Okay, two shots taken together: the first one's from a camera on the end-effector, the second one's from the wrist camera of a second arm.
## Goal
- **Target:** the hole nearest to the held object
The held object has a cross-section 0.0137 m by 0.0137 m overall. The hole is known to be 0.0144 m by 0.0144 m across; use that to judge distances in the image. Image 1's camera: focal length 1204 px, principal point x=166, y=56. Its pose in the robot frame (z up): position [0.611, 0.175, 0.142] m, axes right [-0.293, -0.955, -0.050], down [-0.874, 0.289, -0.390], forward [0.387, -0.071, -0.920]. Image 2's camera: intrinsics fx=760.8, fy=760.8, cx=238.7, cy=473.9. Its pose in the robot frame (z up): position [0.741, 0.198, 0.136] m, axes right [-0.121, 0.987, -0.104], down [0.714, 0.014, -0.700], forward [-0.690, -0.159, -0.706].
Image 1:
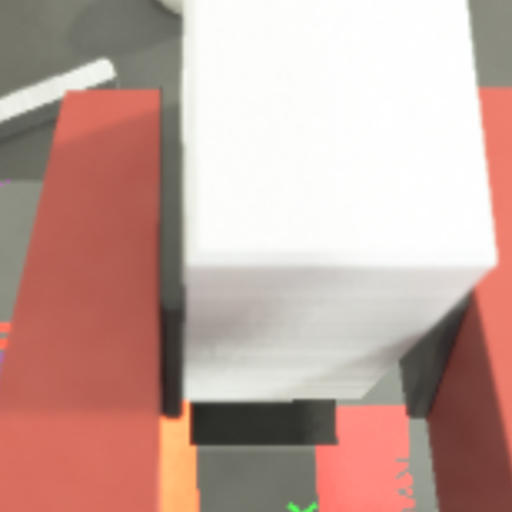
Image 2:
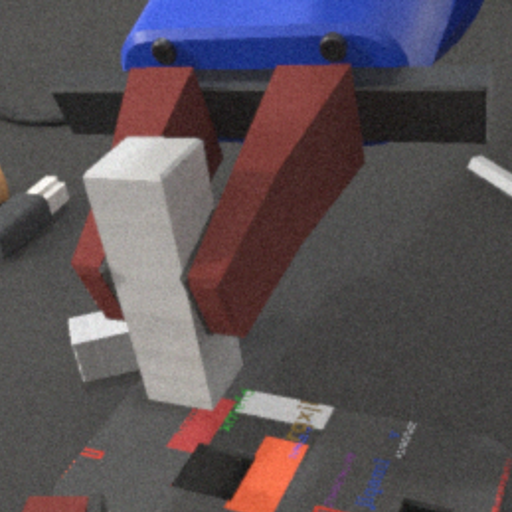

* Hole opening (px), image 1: x=261, y=369
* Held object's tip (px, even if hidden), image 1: x=267, y=312
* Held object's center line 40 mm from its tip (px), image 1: x=322, y=148
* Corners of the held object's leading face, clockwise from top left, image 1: x=187, y=236, x=340, y=235, x=350, y=393, x=189, y=393
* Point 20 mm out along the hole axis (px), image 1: x=266, y=333
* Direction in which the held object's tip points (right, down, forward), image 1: [0.01, 0.40, 0.92]
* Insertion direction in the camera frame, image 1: [0.05, 0.39, 0.92]
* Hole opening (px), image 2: x=214, y=470
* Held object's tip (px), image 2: x=196, y=384
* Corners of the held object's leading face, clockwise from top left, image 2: x=182, y=360, x=239, y=369, x=212, y=410, x=153, y=399
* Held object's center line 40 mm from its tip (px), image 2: x=149, y=184
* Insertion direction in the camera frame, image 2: [0.10, 0.70, 0.71]
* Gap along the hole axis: 24.6 mm
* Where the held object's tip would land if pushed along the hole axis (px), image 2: x=213, y=473
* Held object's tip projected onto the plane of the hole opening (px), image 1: x=260, y=360
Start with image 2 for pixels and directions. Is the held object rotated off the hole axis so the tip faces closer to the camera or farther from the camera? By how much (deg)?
Closer, 1°
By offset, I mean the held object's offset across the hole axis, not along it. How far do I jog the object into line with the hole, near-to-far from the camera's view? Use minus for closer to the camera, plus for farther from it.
+0.8 mm
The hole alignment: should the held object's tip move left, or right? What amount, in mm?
Right, 0.4 mm
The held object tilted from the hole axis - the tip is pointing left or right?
Right
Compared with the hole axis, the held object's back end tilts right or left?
Left
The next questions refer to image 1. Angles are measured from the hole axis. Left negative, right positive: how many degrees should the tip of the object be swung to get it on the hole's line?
2°
